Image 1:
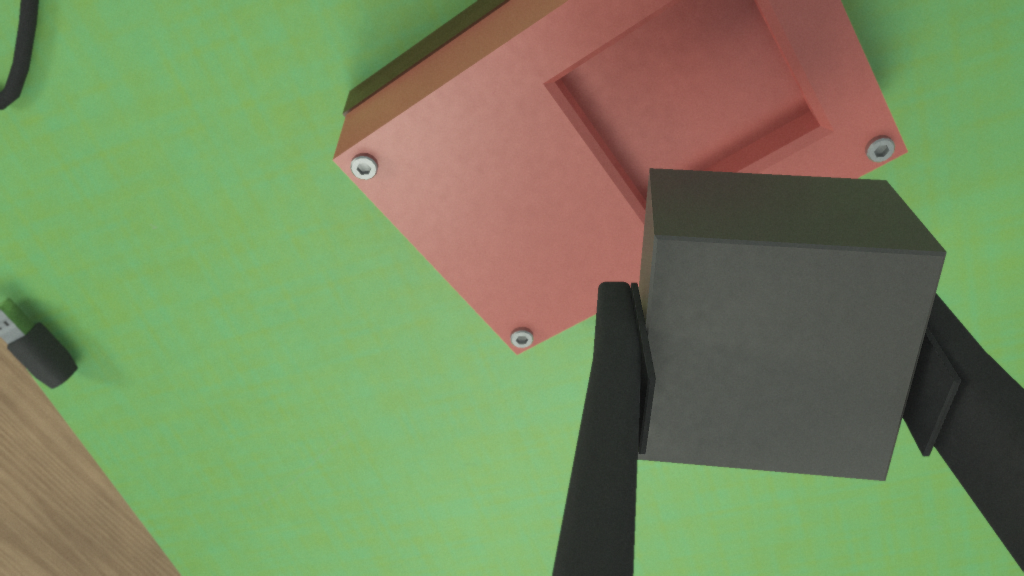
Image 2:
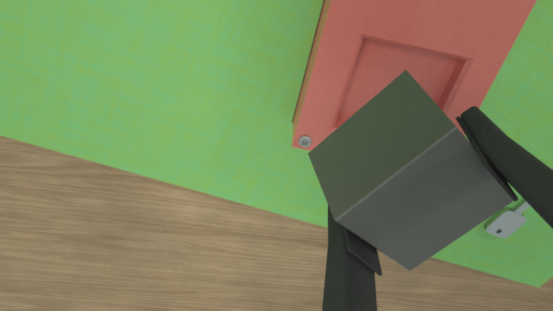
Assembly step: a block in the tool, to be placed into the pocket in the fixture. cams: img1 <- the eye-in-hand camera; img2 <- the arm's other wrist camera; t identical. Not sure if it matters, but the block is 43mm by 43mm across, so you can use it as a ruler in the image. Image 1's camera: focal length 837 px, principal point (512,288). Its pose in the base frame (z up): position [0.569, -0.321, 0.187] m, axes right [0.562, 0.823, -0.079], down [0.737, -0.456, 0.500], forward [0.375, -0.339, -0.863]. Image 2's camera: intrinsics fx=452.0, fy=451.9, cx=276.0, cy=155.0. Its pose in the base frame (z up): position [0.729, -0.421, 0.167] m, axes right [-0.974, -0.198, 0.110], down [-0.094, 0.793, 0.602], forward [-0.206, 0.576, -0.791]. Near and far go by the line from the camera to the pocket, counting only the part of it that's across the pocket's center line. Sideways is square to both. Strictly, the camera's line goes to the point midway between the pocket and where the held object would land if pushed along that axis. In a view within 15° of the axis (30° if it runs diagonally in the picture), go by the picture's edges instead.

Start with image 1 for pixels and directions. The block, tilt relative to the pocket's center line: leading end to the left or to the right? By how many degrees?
right, 2°

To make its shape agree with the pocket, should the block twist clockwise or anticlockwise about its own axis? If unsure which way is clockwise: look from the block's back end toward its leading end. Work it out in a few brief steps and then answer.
Across its leading end, its midline runs from (642,270) to (859,283)
Matched to the pocket, that would run from (656,323) to (851,226)
So it's rolled about 35° clockwise
So: anticlockwise

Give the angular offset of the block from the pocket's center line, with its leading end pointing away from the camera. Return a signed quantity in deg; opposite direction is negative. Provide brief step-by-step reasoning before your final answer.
Leading end at (749,276)
30 mm back along its center line: (773,354)
If it were straight, that would be at (792,384)
The difference has a component of 30.4 px nearer to the camera
At about 4.15 px/mm, that's 30.4 / 4.15 = 7.3 mm
Its back end leans asin(7.3 / 30) = 14° that way, so its leading end points further from the camera
So: 14

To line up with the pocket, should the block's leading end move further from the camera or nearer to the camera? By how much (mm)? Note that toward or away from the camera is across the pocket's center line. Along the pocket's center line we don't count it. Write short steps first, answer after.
Image 1: leading end at (749,276), pocket at (691,108)
Image 2: leading end at (388,144), pocket at (397,97)
Let g be the gap along the axis, d the offset away from image 1's camera, and s the offset to the right in image 1
s ≈ -2.1 mm
In image 1 it looks 34.9 mm out along the axis: 0.48 g + 0.87 d + 0.01 s = 34.9
In image 2 it looks 15.1 mm out along the axis: 0.5 g - 0.6 d + 0.63 s = 15.1
Solving: g = 48.7 mm, d = 13.2 mm
So: nearer, 13.2 mm

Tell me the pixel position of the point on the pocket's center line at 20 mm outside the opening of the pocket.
(709,150)

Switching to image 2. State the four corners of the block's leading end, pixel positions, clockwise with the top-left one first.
(309,152), (404,70), (463,137), (375,203)

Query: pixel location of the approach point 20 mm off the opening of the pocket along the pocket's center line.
(404,120)

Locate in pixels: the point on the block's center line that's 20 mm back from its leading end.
(411,180)

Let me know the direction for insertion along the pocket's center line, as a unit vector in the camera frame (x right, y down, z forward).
[0.06, -0.58, 0.81]

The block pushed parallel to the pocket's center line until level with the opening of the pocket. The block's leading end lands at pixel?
(373,84)

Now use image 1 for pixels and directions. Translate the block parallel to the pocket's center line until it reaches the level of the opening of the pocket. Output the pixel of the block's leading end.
(701,155)
